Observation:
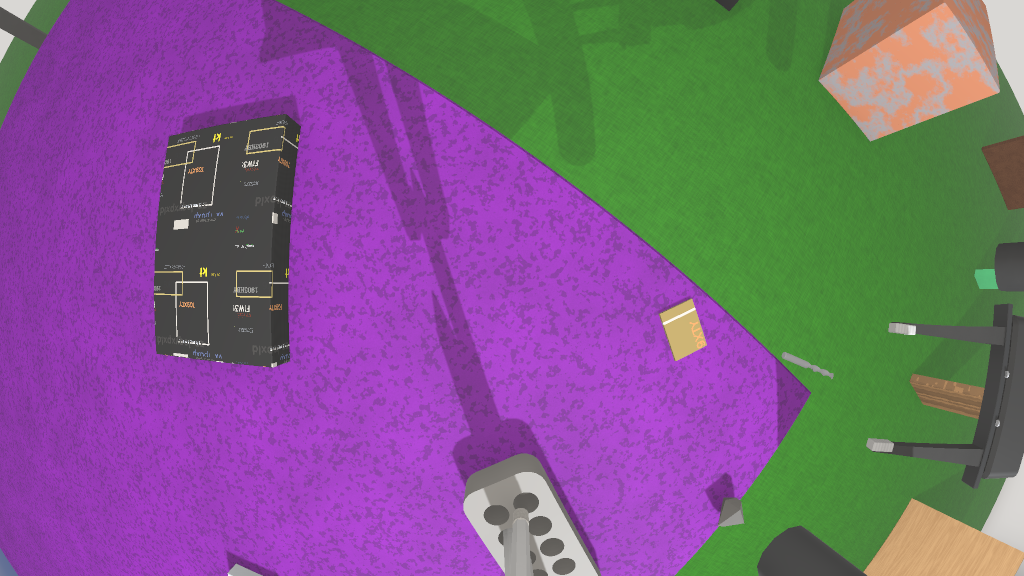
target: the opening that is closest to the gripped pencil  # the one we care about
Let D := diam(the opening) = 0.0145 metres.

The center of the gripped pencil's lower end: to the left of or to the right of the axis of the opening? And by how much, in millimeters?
Left, 4 mm
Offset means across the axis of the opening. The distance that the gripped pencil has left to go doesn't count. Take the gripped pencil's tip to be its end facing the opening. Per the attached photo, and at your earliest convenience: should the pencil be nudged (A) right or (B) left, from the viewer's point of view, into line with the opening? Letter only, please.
A
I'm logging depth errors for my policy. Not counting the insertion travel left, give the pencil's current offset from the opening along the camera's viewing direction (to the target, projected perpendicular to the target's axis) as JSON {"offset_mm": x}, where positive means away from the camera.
{"offset_mm": 4}
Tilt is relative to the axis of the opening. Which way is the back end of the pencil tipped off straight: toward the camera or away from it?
The back end is tipped toward the camera.
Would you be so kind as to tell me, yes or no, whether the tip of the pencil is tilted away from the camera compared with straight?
Yes
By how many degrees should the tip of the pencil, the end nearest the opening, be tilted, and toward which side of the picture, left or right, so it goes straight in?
3° to the left
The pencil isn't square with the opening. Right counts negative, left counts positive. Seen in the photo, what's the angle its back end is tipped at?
3°
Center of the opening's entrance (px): (526, 503)
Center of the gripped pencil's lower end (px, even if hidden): (520, 513)
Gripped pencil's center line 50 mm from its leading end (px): (520, 560)
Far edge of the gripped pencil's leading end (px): (521, 518)
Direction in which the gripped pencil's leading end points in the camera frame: [0.02, 0.10, 0.99]
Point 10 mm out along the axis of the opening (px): (527, 512)
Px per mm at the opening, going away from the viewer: 1.5
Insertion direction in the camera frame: [-0.04, 0.00, 1.00]
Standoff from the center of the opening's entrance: 4 mm
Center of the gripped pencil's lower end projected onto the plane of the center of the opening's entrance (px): (520, 509)
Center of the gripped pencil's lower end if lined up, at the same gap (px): (526, 507)
